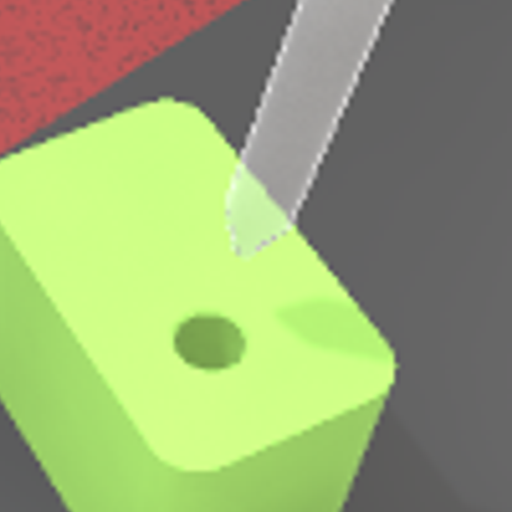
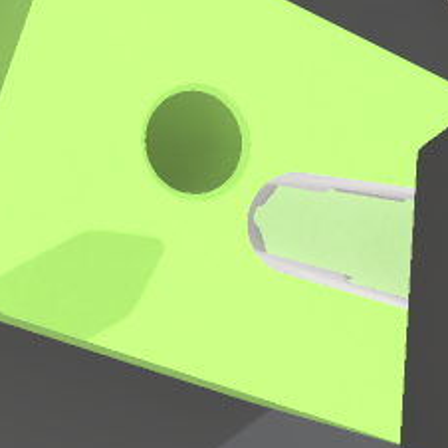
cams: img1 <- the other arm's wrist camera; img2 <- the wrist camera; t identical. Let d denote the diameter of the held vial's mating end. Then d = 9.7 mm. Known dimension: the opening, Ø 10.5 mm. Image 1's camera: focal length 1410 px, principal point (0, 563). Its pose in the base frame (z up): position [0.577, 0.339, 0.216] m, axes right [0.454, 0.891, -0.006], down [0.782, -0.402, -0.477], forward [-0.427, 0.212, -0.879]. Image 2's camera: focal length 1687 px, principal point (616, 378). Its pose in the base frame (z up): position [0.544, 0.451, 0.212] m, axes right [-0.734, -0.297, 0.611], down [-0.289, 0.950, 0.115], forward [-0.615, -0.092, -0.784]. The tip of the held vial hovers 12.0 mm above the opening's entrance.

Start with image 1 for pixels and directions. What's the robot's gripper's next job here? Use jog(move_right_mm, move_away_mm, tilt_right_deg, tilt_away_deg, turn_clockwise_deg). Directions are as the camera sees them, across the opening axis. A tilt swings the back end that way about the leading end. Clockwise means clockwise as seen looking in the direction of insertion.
jog(-1.9, -7.0, -7, 2, 0)
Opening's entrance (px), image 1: (210, 338)
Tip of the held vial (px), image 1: (242, 251)
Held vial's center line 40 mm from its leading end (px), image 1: (329, 37)
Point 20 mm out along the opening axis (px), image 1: (229, 247)
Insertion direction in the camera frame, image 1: [0.01, 0.48, 0.88]
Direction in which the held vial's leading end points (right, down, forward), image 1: [-0.10, 0.43, 0.90]
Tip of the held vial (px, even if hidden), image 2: (265, 216)
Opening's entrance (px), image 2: (197, 142)
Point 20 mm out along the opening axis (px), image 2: (287, 143)
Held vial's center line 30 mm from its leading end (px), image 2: (389, 243)
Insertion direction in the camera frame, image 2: [-0.61, -0.12, 0.78]
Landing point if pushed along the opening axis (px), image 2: (213, 212)
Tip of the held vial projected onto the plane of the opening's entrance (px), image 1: (231, 304)
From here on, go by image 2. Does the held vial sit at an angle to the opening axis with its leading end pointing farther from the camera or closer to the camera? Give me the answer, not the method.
Farther
